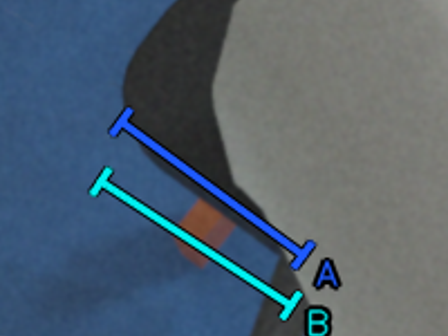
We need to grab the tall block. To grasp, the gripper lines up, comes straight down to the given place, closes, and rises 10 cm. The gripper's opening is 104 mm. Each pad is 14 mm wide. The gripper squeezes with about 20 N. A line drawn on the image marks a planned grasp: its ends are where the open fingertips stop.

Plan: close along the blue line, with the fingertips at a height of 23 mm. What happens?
It's held firmly, and lifts cleanly.
